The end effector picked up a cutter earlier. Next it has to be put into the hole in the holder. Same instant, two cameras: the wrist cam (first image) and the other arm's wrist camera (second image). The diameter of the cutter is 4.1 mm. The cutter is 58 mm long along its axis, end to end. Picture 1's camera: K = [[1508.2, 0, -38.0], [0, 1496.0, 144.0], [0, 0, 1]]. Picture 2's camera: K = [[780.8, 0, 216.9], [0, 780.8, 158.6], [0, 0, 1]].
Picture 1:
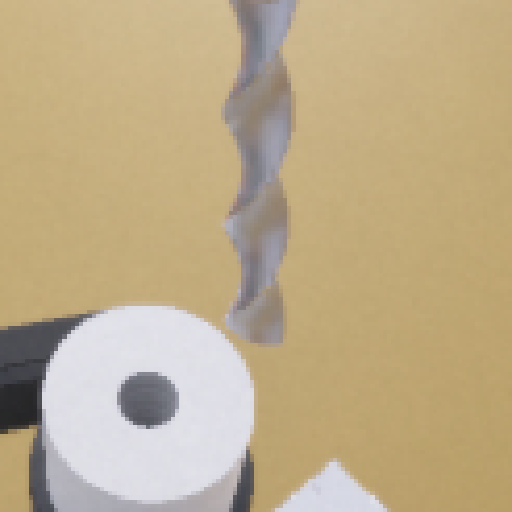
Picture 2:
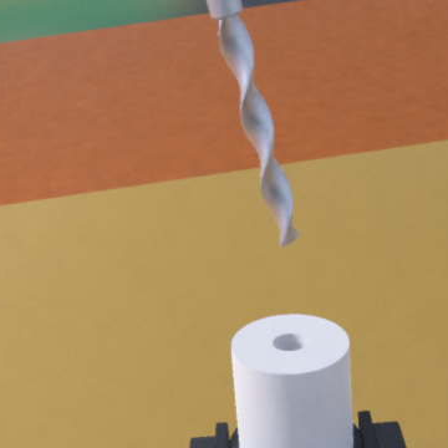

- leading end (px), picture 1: (254, 331)
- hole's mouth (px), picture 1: (147, 399)
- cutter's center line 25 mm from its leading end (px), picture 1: (258, 75)
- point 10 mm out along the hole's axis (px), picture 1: (153, 344)
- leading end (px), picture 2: (289, 239)
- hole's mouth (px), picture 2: (289, 342)
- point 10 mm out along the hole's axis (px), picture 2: (285, 274)
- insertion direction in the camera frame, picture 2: [0.08, 0.96, 0.27]
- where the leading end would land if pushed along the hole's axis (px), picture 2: (293, 318)
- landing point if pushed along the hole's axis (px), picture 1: (238, 398)

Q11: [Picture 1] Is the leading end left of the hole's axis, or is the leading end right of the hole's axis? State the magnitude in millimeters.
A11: right, 7 mm

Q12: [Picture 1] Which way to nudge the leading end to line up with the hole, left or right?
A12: left

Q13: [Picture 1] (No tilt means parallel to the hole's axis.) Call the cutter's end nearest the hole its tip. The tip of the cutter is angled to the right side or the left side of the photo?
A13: It is angled to the right side.

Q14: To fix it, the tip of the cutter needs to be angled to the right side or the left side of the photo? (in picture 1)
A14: It needs to be angled to the left side.

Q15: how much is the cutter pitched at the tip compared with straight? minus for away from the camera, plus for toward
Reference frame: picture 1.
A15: +9.3°

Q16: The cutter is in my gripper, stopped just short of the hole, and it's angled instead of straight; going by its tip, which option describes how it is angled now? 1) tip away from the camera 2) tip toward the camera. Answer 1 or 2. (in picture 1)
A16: 2

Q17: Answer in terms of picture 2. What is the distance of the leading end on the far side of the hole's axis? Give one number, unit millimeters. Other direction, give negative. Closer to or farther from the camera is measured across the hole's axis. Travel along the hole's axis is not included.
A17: 7

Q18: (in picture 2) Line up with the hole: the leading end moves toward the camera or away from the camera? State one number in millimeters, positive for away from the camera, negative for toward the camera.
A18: -7

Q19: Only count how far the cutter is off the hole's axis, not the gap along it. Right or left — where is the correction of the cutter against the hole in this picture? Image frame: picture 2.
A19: Left
